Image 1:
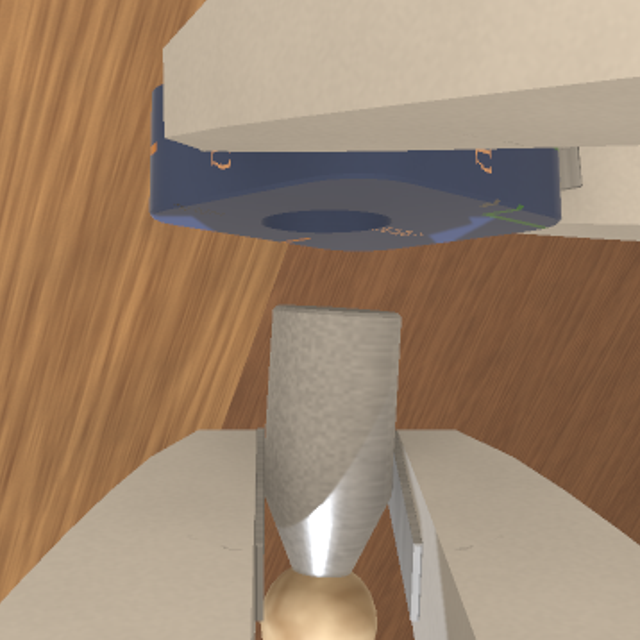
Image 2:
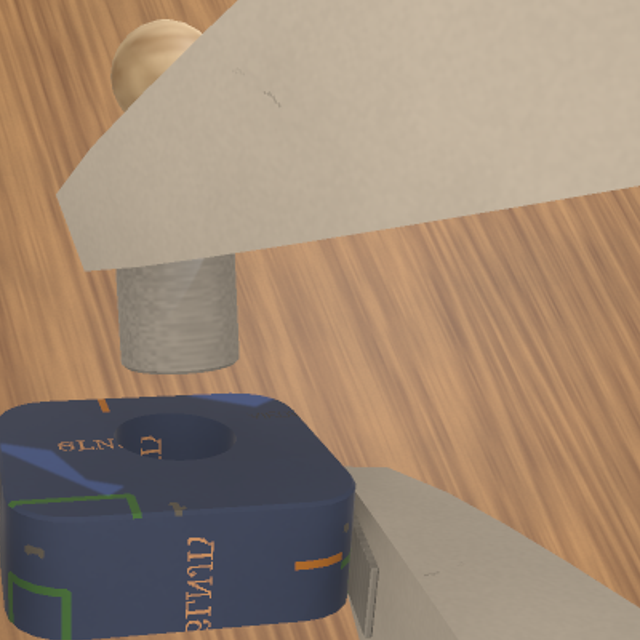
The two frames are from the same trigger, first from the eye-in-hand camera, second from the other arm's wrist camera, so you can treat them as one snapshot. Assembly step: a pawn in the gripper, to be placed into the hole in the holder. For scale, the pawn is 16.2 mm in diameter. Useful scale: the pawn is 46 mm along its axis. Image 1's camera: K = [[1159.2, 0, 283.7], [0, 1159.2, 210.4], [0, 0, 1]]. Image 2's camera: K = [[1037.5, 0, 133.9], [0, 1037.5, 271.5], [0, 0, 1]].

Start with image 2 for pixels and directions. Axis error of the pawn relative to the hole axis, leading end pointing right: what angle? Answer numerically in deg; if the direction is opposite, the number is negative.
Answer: 5
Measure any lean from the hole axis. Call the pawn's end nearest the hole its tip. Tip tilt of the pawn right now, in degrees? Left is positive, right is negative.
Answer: -5°
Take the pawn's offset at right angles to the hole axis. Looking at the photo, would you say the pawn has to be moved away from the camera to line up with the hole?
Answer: Yes
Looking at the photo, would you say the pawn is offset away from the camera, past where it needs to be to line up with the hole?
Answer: No
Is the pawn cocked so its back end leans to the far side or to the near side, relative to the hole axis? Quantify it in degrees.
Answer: 7° to the far side
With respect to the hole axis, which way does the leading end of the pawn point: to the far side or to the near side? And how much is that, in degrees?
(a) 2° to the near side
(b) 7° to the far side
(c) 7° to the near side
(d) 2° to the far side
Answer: c
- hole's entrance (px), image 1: [326, 222]
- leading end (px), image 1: [337, 309]
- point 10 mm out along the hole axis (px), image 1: [327, 299]
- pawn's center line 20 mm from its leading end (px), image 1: [327, 469]
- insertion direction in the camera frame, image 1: [0.00, -0.98, 0.18]
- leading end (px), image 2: [180, 362]
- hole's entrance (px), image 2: [175, 435]
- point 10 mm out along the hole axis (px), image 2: [177, 368]
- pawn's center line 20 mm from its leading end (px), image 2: [172, 216]
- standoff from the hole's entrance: 11 mm
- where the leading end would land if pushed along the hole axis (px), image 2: [178, 440]
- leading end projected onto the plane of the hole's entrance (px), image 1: [336, 220]
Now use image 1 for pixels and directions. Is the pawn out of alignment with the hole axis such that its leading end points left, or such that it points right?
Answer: right
